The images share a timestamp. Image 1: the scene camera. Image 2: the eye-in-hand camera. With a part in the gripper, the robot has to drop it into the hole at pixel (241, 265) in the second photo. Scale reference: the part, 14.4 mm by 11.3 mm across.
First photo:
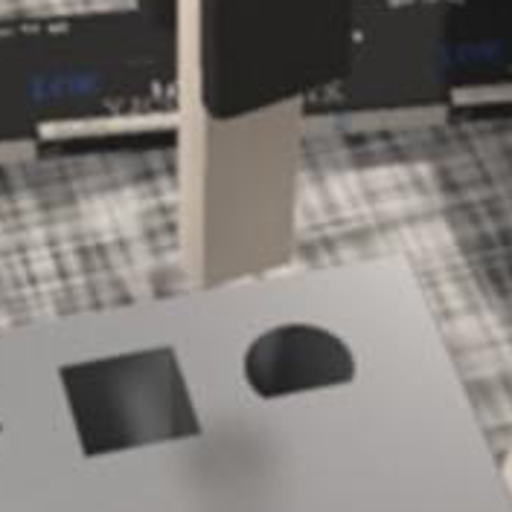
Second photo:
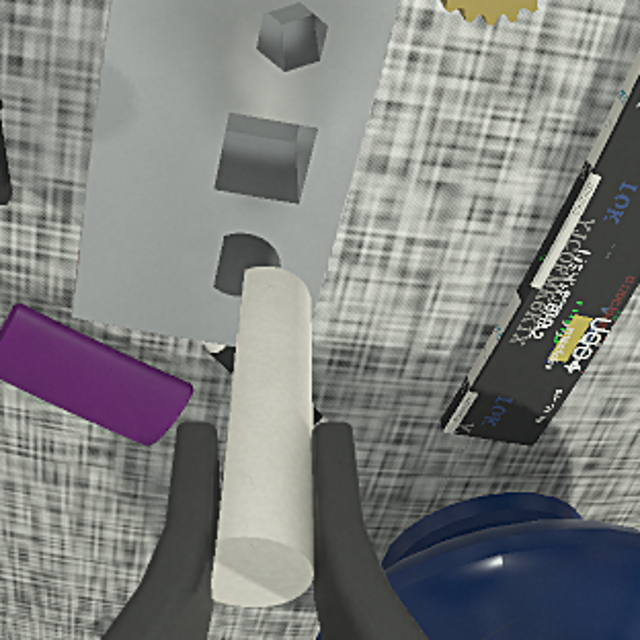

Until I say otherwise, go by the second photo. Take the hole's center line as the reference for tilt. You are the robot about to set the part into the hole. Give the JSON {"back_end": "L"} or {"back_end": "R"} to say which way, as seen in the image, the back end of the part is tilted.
{"back_end": "L"}
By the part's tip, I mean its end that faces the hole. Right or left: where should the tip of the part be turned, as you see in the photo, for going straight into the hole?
left
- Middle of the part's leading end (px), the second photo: [266, 302]
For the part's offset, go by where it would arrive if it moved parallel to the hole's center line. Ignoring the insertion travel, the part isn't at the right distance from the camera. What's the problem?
It's too close to the camera.
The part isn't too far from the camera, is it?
No, it isn't.
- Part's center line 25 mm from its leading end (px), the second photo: [260, 406]
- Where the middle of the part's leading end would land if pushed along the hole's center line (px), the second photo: [266, 232]
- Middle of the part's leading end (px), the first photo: [235, 252]
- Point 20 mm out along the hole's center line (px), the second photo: [238, 332]
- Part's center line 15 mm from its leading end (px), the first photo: [238, 173]
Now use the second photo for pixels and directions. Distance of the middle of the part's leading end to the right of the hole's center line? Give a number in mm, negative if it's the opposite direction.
5
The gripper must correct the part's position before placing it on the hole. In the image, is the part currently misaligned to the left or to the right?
To the right
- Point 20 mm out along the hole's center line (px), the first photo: [306, 266]
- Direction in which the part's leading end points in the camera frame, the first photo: [-0.04, 0.58, 0.82]
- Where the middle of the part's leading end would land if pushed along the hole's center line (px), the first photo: [232, 360]
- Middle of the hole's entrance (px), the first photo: [299, 366]
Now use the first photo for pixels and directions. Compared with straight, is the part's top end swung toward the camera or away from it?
The top end is swung toward the camera.
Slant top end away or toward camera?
away
